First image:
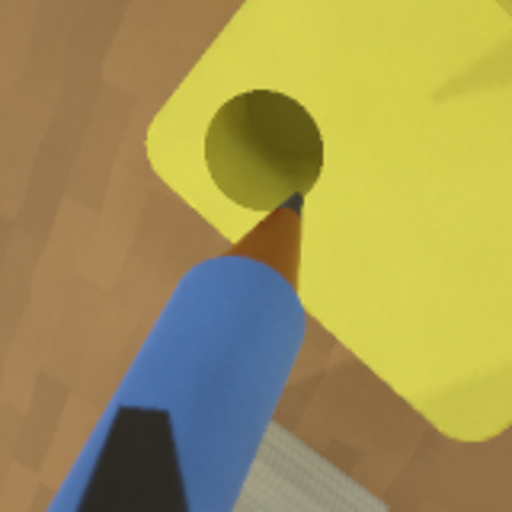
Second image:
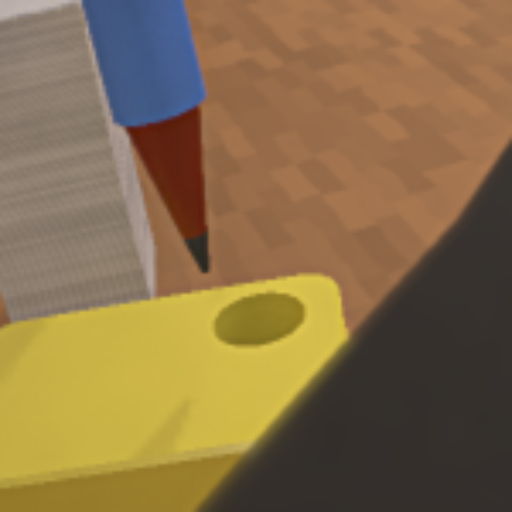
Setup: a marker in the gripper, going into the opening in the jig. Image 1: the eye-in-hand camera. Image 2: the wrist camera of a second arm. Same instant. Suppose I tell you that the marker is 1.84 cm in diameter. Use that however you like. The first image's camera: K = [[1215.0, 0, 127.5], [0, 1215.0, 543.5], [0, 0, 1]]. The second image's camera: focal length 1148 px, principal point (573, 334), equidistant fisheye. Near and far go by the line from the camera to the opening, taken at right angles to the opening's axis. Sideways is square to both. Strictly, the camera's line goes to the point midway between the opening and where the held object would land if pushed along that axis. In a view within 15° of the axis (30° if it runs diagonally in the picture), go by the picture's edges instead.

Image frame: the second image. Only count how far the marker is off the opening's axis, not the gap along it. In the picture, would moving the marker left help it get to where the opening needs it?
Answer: No
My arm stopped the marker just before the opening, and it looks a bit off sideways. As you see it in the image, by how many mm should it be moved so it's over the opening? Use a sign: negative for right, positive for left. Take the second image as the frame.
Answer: -9 mm
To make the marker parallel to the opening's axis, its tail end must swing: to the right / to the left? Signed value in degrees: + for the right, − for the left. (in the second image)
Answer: 3
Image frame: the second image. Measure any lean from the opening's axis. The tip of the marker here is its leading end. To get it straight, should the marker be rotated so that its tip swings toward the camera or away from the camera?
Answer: Away from the camera
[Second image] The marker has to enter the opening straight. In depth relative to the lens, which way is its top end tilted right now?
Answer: Away from the lens
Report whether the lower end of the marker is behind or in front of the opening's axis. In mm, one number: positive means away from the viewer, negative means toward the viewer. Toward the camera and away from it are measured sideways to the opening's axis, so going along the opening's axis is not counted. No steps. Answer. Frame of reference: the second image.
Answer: -4
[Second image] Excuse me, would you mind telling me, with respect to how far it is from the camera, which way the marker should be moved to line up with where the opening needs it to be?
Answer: Farther from the camera
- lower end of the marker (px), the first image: (297, 197)
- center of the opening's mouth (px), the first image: (263, 152)
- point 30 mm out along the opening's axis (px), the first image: (214, 218)
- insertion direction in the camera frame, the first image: [0.32, -0.57, 0.76]
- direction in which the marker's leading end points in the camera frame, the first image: [0.32, -0.65, 0.68]
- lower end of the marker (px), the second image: (205, 271)
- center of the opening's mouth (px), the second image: (259, 318)
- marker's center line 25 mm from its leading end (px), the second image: (172, 155)
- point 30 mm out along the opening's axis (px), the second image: (232, 192)
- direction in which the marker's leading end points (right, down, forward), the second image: [0.12, 0.85, 0.51]
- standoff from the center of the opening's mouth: 16 mm
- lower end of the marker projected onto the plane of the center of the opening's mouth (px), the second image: (221, 338)
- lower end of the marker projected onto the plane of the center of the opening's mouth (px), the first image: (319, 162)
